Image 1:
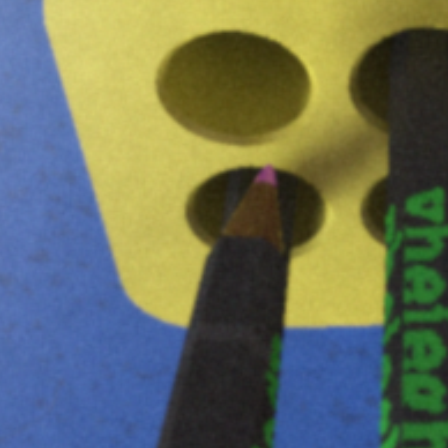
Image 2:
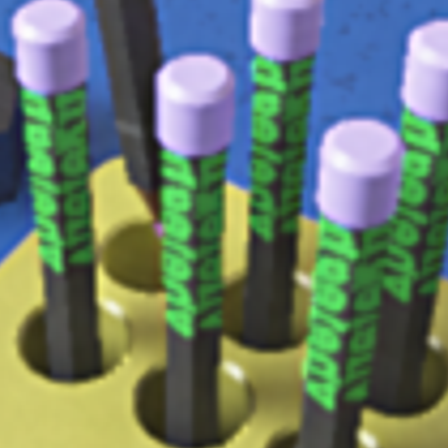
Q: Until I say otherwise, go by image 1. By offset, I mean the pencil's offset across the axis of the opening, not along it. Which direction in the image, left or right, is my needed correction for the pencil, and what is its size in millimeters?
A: Left, 4.6 mm

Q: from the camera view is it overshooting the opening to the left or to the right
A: to the right

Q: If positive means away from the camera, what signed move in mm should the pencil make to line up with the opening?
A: -2.1 mm

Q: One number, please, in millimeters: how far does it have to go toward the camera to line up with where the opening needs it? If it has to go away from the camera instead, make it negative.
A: +2.1 mm

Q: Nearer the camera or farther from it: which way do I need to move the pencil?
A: Nearer the camera.

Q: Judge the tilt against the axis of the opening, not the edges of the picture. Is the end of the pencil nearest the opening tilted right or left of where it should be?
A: right

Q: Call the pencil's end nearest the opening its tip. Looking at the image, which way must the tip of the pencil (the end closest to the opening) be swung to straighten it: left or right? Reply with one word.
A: left

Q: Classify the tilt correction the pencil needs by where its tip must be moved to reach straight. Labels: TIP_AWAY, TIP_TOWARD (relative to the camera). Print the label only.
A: TIP_AWAY

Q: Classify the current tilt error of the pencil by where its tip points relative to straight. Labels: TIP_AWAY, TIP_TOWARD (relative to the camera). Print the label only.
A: TIP_TOWARD
